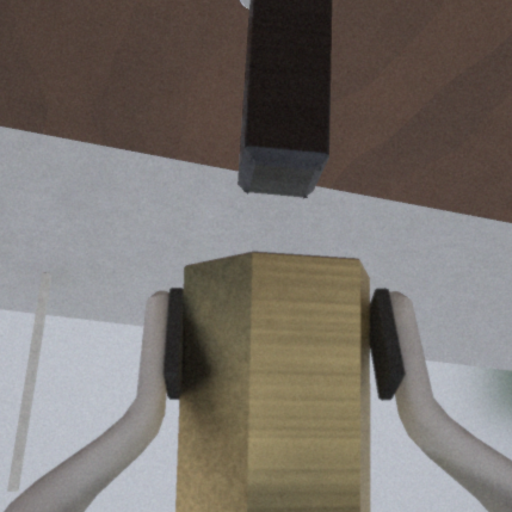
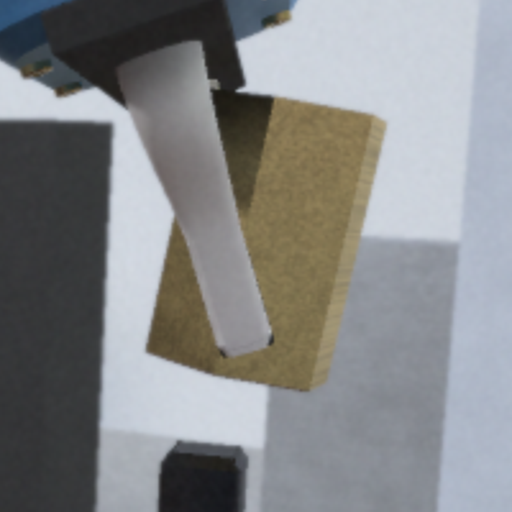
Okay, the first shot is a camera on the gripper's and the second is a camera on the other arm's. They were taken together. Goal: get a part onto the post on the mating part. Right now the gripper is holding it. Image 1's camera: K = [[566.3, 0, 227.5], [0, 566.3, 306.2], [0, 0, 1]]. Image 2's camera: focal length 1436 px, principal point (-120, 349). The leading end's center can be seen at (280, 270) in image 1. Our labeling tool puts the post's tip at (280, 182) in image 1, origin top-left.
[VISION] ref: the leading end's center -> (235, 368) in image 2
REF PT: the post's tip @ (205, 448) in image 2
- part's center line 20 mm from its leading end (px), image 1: (277, 400)
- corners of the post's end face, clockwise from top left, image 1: (250, 161), (321, 168), (306, 200), (243, 194)
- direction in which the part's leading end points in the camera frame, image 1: [0.03, -0.99, 0.12]
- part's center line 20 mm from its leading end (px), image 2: (263, 245)
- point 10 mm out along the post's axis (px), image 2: (208, 387)
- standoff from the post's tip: 13.2 mm
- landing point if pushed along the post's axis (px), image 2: (230, 449)
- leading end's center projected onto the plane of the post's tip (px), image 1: (283, 194)
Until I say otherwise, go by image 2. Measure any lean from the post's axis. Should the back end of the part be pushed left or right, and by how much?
Left, 9°
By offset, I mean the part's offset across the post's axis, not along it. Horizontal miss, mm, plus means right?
4.0 mm
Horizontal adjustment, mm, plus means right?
-4.0 mm
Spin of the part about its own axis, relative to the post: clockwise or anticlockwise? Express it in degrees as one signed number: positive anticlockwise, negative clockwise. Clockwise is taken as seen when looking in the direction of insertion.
-7
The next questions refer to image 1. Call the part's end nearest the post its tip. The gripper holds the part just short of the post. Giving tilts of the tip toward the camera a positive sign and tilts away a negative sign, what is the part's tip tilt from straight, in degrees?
+9°
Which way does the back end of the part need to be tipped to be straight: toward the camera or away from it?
The back end needs to be tipped toward the camera.
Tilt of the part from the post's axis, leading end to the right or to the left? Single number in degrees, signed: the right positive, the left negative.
-1
